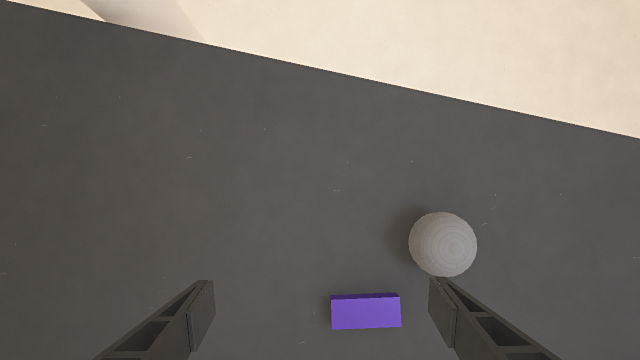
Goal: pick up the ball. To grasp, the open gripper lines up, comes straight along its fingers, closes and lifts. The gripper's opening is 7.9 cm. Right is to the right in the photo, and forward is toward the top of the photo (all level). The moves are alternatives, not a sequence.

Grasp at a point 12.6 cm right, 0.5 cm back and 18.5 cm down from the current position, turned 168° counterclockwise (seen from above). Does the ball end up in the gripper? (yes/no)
yes

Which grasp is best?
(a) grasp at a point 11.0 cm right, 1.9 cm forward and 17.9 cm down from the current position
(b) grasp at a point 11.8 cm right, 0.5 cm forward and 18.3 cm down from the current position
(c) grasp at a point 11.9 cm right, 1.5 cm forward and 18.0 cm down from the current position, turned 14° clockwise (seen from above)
(b)
